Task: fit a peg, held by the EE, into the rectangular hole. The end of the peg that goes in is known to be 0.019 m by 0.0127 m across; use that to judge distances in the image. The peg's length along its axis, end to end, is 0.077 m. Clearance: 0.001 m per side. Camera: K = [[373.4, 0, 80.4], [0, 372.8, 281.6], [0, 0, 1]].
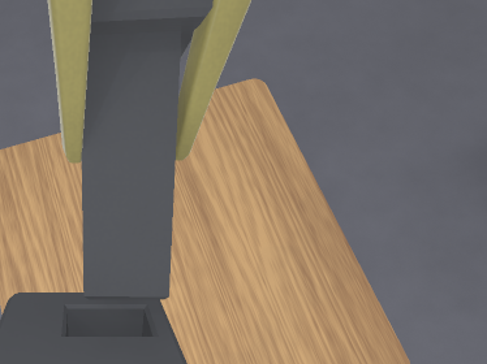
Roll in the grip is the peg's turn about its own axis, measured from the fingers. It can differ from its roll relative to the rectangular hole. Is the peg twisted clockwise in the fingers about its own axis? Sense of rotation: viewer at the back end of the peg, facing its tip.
yes
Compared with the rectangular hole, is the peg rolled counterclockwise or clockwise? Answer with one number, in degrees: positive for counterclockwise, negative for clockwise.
-4
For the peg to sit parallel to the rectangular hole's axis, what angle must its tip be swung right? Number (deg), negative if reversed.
-2
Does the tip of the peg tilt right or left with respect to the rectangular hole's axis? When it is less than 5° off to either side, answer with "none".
none
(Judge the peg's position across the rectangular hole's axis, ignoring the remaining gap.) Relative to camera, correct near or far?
Far
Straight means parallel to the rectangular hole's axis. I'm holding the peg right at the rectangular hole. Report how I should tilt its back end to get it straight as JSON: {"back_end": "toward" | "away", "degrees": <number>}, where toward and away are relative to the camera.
{"back_end": "toward", "degrees": 9}
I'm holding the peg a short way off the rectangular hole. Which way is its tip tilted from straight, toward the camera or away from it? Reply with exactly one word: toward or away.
toward
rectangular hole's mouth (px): (107, 319)
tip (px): (124, 293)
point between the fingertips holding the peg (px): (125, 156)
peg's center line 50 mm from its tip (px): (128, 61)
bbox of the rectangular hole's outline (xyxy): [65, 305, 153, 334]
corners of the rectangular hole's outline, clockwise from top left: (67, 305), (144, 305), (153, 334), (65, 334)
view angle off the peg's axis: 73°
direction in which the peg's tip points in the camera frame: [0.02, 0.97, 0.26]
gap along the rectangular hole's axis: 8.4 mm
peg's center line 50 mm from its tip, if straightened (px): (137, 51)
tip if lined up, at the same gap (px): (108, 289)
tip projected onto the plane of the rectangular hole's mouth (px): (123, 323)
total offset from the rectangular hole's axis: 4.3 mm
